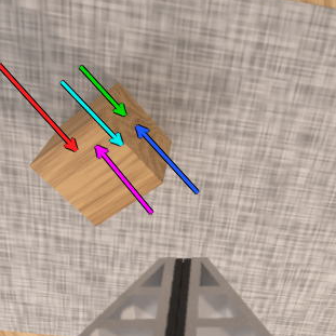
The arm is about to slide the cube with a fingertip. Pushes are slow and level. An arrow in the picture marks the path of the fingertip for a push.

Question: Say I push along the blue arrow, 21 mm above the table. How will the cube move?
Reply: It slides, and turns counterclockwise by about 40° (seen from above).
